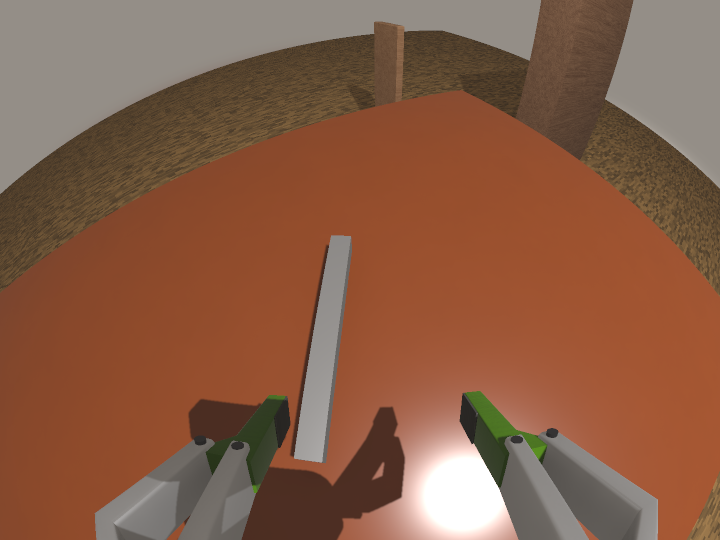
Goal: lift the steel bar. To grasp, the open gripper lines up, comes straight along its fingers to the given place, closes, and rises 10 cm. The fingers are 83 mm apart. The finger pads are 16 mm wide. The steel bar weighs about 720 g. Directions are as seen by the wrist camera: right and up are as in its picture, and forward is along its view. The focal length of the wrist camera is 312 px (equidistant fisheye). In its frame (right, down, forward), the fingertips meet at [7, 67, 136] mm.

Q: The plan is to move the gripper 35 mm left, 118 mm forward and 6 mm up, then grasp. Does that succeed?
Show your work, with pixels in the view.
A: Open fingertips: [278, 342] and [376, 343]
Their height above the table: 13 mm
Way in: clear.
The fingers overlap it by 18 mm from their tips.
Width at the pads: 21 mm
Once gripped, the pads press on it head-on.
Weight: about 720 g
Center of mass: [327, 335]
The pads can hold that.
Answer: Yes

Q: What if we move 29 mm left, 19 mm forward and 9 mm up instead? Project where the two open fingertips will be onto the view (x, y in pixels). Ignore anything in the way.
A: [244, 376] and [397, 380]

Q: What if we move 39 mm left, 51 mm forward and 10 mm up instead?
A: [248, 358] and [376, 361]
